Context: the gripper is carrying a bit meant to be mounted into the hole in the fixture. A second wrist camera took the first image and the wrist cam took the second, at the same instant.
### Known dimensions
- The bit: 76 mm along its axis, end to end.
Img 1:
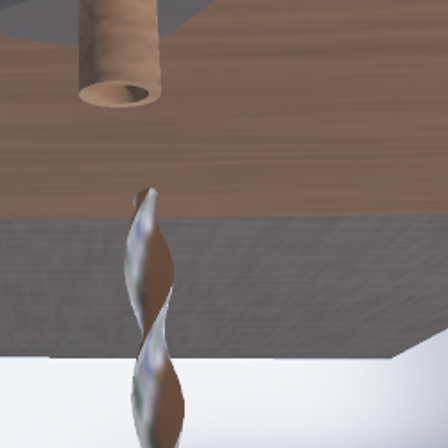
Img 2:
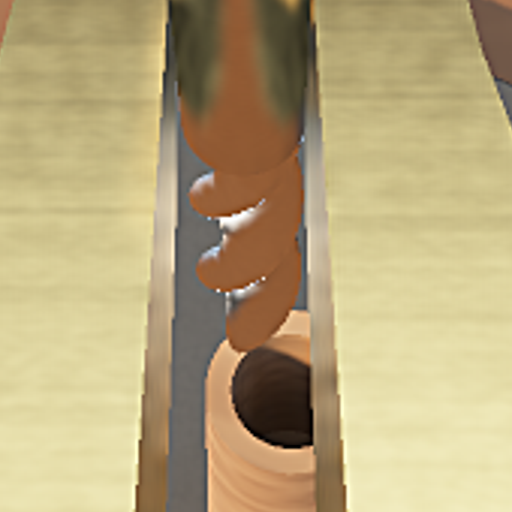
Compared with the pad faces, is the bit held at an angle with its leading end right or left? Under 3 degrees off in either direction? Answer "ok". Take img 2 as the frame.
ok

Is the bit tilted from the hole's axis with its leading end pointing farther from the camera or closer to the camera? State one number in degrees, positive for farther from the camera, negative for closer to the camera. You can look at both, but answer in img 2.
10

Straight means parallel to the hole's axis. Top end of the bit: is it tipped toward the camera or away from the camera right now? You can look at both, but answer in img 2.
toward

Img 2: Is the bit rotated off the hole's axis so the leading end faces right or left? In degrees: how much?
0 degrees
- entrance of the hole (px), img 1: (120, 94)
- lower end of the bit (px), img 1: (144, 198)
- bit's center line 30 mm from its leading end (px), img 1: (159, 429)
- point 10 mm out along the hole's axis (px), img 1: (122, 161)
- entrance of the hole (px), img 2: (291, 390)
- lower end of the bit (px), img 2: (250, 304)
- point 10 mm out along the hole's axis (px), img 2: (293, 335)
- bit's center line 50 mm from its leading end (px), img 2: (241, 69)
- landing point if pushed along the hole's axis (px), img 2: (249, 390)
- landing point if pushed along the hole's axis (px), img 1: (140, 94)
